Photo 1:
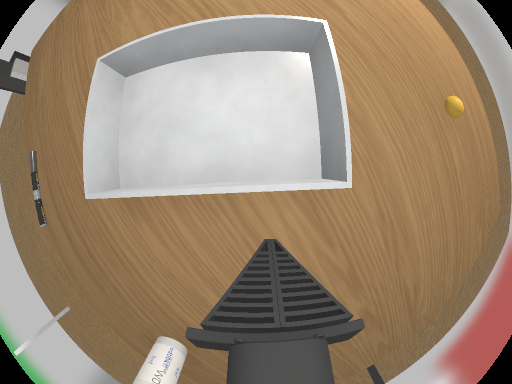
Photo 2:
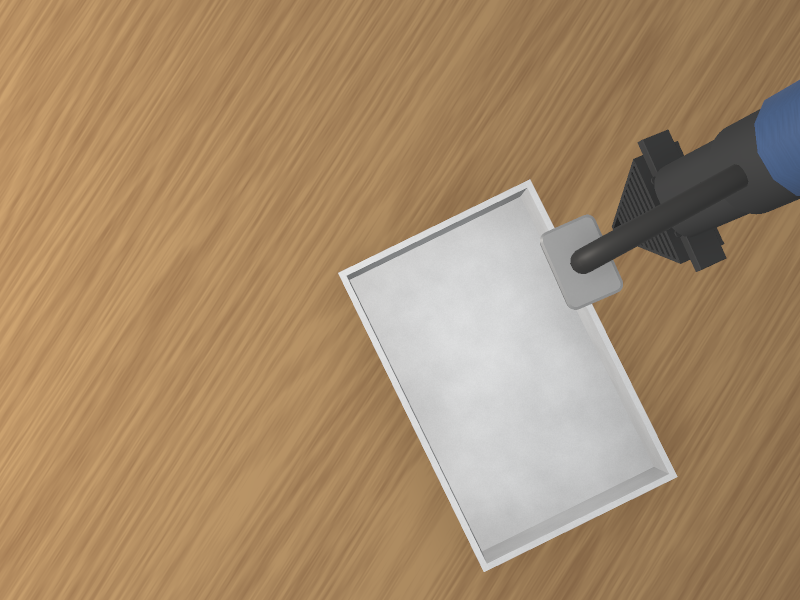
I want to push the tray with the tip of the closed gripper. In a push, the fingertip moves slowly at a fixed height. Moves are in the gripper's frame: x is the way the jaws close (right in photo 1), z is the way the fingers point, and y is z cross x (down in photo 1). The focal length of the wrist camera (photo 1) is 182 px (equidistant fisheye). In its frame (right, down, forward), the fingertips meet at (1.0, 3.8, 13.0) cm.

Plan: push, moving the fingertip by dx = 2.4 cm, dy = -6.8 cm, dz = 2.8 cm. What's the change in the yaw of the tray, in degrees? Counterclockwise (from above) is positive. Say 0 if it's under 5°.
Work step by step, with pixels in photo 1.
The push goes from (270, 244) to (304, 142).
In photo 1, it goes mostly up.
The center of mass is at (200, 107). Projected to the push's height, it's at (194, 100).
The push's line passes right of the center of mass.
Pushing up, right of the center of mass, turns it counterclockwise.
Answer: 14
